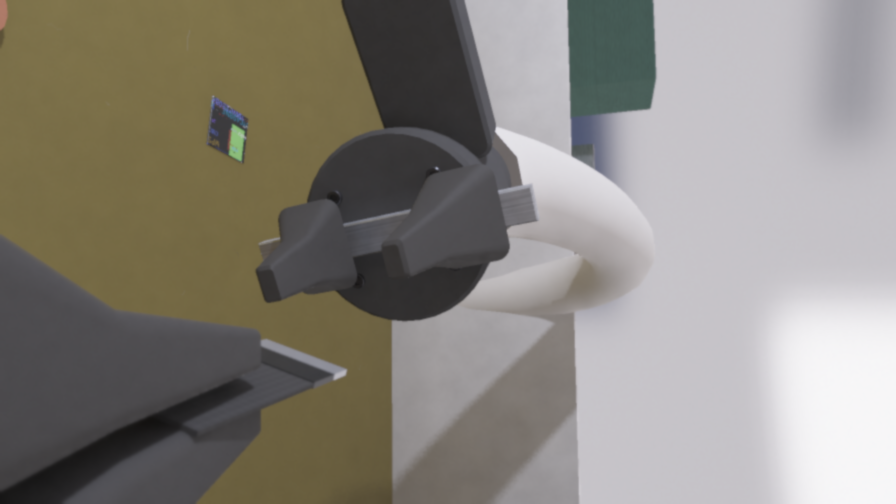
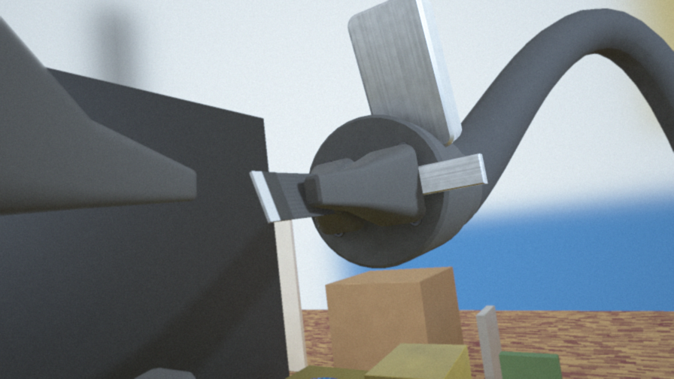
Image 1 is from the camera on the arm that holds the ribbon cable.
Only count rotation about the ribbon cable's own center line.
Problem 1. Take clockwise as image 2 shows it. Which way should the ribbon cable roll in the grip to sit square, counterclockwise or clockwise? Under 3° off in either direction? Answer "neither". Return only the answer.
Clockwise
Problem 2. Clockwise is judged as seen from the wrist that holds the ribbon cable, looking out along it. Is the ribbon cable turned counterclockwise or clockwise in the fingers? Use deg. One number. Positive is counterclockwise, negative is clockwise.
-16
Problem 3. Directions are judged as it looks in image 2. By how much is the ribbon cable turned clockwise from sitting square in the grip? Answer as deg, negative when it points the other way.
-16
